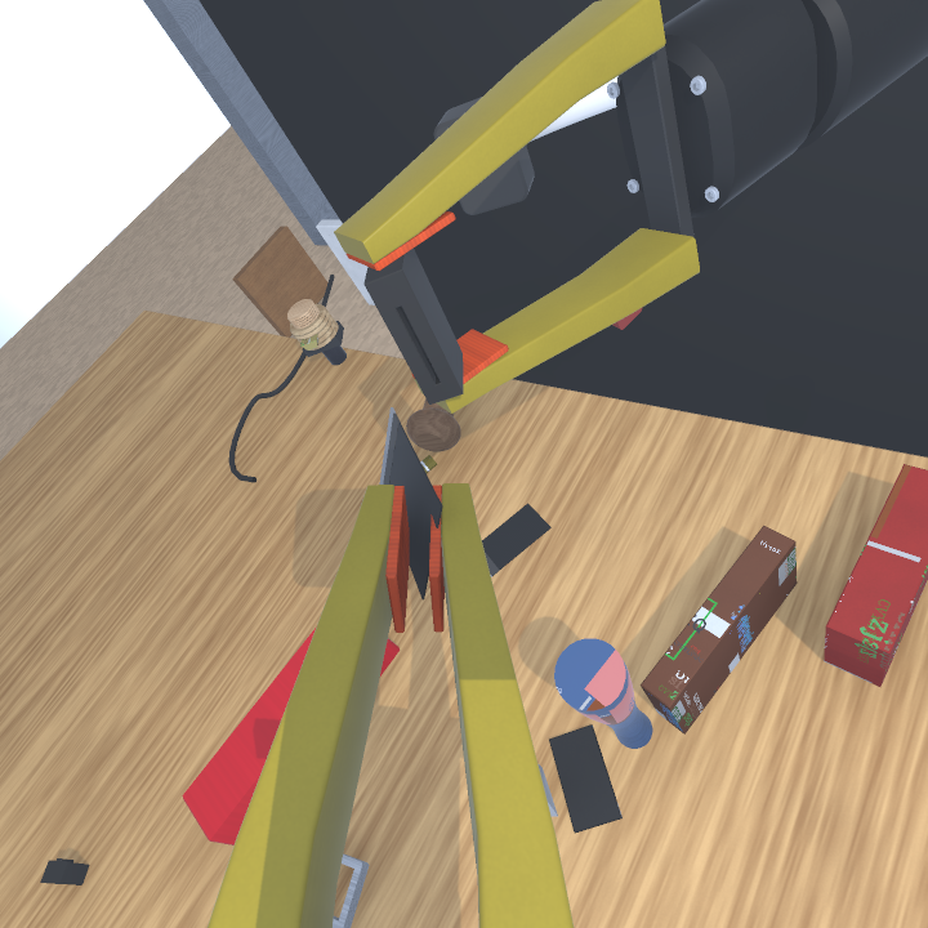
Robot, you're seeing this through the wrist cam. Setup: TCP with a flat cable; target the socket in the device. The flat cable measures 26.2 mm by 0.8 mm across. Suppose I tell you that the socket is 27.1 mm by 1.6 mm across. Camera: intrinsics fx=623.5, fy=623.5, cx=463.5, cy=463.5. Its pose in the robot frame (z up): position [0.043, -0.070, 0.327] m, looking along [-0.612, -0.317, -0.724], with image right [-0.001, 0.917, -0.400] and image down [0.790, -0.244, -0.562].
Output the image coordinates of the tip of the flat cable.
(386, 447)

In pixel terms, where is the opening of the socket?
(419, 347)

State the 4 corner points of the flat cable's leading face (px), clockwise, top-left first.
(390, 408), (392, 408), (381, 485), (379, 485)

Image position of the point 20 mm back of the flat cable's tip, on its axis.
(401, 482)

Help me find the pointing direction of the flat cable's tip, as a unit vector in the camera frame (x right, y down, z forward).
[-0.30, -0.49, 0.82]

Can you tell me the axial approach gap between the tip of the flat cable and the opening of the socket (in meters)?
0.0144

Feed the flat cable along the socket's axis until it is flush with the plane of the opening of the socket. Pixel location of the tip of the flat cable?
(389, 417)

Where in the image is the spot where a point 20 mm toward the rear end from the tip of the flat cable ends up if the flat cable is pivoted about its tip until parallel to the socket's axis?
(379, 496)

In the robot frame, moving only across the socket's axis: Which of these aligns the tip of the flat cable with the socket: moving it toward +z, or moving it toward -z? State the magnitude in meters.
0.0185 m +z

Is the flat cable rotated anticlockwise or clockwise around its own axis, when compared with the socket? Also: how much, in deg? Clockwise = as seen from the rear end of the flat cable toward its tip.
34.6° clockwise

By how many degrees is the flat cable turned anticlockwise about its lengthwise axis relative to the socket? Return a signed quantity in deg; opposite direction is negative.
-34.6

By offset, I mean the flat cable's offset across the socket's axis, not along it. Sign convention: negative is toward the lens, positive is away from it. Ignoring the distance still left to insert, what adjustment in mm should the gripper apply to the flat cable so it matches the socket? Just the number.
-26.4

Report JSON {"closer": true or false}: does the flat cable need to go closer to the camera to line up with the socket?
{"closer": true}

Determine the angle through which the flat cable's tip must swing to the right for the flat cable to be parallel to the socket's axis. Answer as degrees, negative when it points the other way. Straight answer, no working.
15.2

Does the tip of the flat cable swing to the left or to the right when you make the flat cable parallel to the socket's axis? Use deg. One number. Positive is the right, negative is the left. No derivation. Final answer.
15.2

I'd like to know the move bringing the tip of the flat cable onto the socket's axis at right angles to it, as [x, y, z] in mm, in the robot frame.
[-4.5, 19.4, 18.5]

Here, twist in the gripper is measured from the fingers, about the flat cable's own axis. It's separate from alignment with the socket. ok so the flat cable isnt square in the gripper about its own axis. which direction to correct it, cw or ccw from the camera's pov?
ccw

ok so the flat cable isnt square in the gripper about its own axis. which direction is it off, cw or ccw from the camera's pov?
cw

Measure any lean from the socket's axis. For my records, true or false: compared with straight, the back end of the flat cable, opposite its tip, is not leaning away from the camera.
True

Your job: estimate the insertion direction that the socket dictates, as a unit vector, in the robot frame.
[-0.98, -0.08, -0.15]

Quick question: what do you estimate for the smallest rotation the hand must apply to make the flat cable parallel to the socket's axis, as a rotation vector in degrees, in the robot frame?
[3, 3, -20]
